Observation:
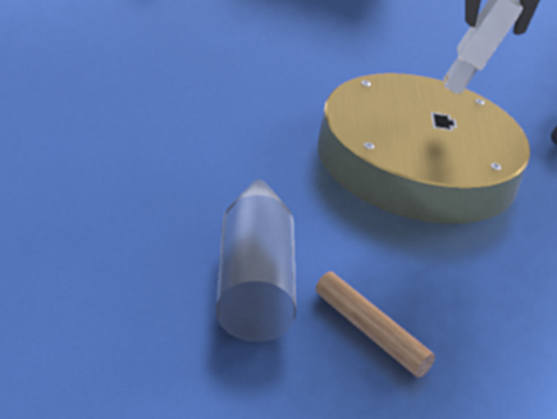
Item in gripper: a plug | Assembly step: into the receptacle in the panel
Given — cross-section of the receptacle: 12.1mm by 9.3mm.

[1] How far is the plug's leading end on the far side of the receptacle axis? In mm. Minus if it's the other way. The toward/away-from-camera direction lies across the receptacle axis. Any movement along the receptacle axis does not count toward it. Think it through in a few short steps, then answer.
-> Leading end at [450, 86], receptacle at [441, 121]
Gap along the axis ≈ 16.9 mm
Pushed straight in, it lands at [441, 118]
Its miss has a component of 2.9 px to the far side
Scale that way ≈ 1.07 px/mm
Offset = 2.9 / 1.07 = 2.7 mm
Answer: 2.7

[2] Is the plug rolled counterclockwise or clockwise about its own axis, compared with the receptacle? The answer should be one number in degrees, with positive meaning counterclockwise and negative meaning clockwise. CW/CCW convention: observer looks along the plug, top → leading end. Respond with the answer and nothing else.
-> -6

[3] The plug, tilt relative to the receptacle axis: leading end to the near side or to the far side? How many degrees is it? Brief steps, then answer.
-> If it were straight, the plug would be seen about 63° from end-on
It's seen about 75° from end-on
Its top leans 75 - 63 = 12° to the far side, so its leading end points to the near side
Answer: 12° to the near side

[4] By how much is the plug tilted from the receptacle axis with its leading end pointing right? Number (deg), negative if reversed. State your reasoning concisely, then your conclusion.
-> Leading end at [450, 86]
30 mm back along its center line: [487, 31]
If it were straight, that would be at [466, 27]
The difference has a component of 21.3 px right
At about 2.36 px/mm, that's 21.3 / 2.36 = 9.0 mm
Its top leans asin(9.0 / 30) = 17° that way, so its leading end points left
Answer: -17
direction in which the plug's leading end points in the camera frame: [-0.47, 0.81, 0.36]
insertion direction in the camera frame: [-0.13, 0.86, 0.49]
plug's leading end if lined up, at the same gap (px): [450, 89]
